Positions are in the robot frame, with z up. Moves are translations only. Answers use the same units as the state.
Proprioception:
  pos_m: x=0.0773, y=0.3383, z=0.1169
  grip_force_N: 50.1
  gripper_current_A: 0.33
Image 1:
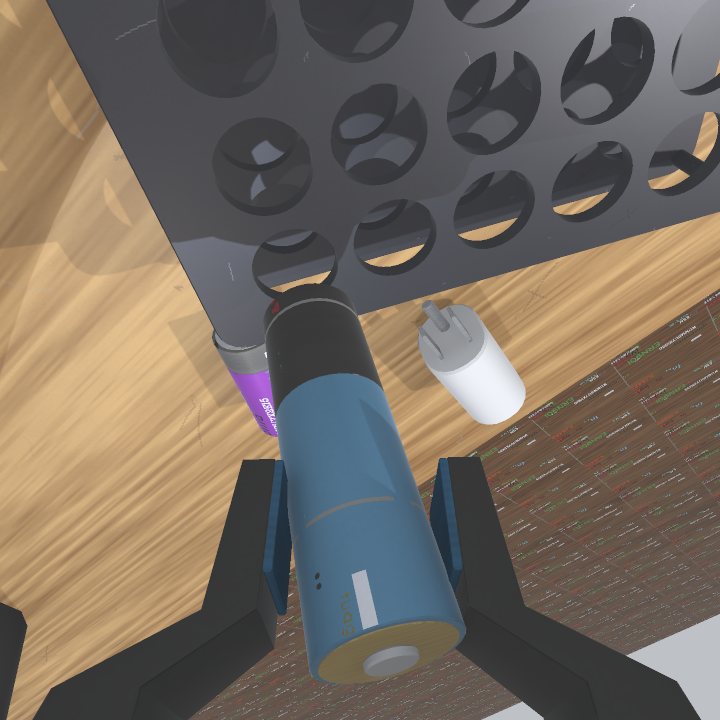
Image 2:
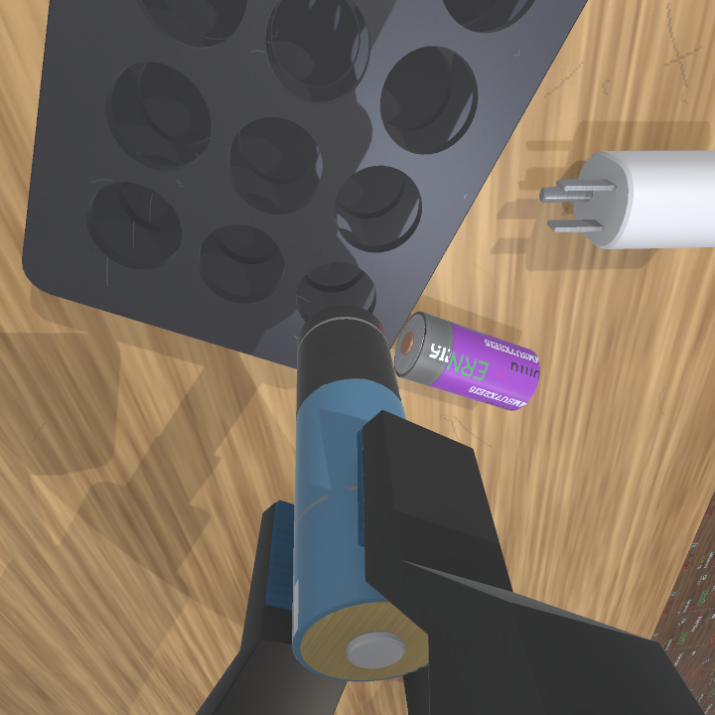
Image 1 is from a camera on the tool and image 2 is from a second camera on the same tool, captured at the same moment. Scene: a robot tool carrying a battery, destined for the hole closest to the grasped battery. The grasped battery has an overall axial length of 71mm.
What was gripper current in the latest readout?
0.33 A
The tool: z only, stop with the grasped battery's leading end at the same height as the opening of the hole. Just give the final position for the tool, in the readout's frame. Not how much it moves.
x=0.0773, y=0.3383, z=0.0948
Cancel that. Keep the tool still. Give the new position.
x=0.0773, y=0.3383, z=0.1169
